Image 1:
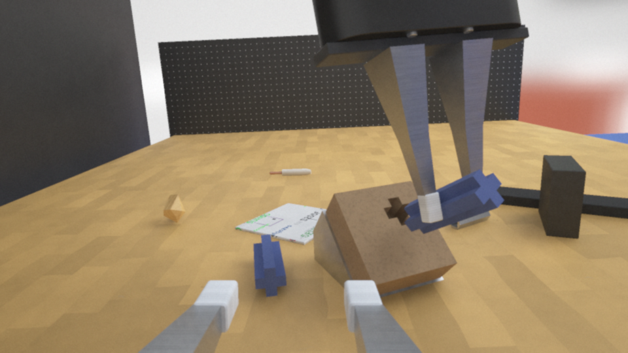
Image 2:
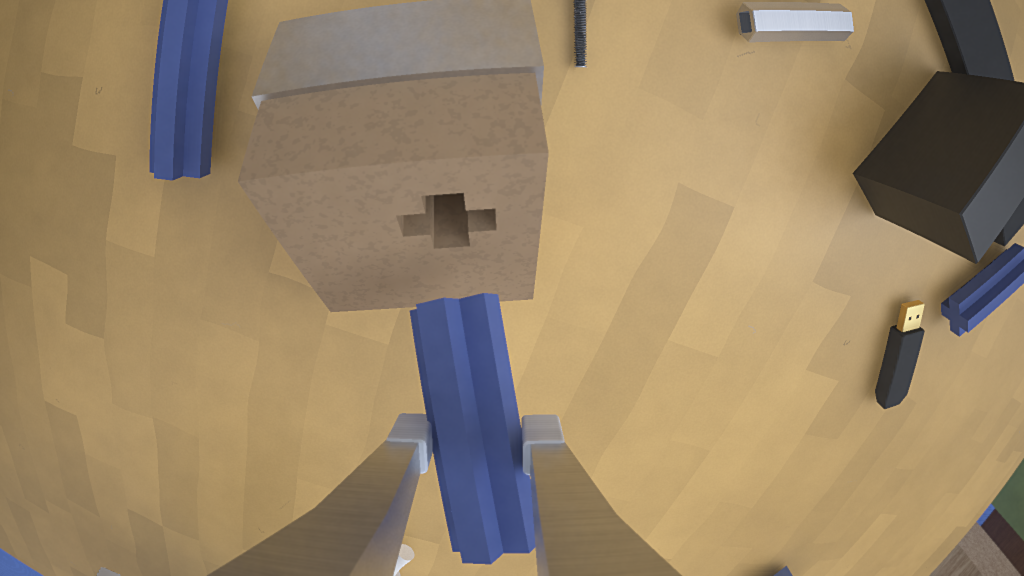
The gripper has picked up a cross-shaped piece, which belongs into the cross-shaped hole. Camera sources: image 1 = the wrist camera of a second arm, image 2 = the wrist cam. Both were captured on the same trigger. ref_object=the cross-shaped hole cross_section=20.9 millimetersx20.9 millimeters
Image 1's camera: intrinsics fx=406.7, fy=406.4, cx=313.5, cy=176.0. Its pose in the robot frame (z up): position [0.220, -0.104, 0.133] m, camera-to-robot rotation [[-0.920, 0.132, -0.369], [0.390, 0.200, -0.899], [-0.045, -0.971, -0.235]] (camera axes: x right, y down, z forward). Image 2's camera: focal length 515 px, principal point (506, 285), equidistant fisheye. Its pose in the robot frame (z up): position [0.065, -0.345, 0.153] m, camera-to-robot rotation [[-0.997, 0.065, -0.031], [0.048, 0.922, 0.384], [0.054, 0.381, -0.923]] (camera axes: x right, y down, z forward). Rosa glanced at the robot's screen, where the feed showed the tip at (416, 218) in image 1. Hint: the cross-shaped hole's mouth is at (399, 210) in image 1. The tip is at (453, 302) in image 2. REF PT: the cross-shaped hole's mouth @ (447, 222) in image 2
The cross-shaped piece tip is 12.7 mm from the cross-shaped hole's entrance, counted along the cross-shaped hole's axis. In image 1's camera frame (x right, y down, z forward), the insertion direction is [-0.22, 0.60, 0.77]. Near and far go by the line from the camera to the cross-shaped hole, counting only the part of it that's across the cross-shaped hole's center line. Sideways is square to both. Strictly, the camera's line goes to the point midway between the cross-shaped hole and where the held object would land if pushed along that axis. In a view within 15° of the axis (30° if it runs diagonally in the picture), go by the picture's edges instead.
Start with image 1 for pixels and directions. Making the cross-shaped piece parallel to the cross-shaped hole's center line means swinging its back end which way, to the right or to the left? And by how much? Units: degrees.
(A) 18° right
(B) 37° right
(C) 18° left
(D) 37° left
C
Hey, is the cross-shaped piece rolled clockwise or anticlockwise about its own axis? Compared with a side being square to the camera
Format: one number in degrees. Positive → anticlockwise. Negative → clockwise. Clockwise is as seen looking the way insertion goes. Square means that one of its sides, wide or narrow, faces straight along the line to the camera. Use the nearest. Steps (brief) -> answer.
Across its tip, its midline runs from (407, 205) to (426, 230)
Square to the camera, that would run from (410, 203) to (423, 232)
So it's rolled about 17° anticlockwise
=> +17
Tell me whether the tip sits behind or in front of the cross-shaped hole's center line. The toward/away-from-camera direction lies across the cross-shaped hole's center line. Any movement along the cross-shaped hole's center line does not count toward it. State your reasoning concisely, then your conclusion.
Image 1: tip at (416, 218), cross-shaped hole at (399, 210)
Image 2: tip at (453, 302), cross-shaped hole at (447, 222)
Let g be the gap along the axis, d the offset away from image 1's camera, and s the offset to the right in image 1
s ≈ 11.0 mm
In image 1 it looks 2.4 mm out along the axis: 0.66 g + 0.75 d - 0.02 s = 2.4
In image 2 it looks 17.9 mm out along the axis: 0.84 g - 0.34 d + 0.43 s = 17.9
Solving: g = 12.6 mm, d = -7.6 mm
=> in front
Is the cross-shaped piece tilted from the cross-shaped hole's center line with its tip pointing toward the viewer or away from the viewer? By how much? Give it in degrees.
away, 5°
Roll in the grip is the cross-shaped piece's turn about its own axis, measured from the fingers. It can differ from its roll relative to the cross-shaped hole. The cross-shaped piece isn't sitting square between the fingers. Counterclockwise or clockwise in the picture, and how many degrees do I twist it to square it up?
Clockwise, 25°
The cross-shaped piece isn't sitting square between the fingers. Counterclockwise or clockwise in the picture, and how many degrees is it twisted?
Counterclockwise, 25°
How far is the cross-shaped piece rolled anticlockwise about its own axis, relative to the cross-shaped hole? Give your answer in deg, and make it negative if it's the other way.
+27
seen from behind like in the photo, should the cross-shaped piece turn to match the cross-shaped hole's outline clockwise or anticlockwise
clockwise
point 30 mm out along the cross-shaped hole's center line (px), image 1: (419, 184)
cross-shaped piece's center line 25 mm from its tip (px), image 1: (444, 206)
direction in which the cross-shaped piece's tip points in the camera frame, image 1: [-0.40, 0.34, 0.85]
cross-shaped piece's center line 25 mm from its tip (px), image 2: (471, 412)
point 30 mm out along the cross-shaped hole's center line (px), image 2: (451, 357)
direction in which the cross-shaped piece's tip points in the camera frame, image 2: [-0.17, -0.97, 0.14]
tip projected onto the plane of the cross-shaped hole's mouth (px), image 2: (451, 253)
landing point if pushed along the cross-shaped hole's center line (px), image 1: (408, 228)
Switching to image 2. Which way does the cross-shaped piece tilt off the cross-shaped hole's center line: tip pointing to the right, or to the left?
left
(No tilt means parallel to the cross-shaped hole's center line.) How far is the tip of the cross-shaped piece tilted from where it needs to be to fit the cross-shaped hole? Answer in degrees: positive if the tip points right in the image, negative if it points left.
-7°
